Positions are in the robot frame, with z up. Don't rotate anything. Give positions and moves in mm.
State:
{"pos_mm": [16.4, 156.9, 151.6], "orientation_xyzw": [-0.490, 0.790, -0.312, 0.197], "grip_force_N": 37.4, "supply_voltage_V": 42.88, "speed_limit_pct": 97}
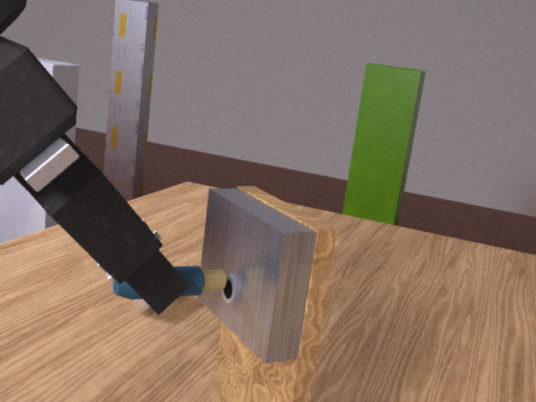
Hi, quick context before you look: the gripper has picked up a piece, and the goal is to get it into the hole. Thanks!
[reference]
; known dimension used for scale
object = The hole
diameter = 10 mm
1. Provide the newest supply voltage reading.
42.88 V
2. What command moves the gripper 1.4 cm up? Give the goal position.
[16.4, 156.9, 165.6]
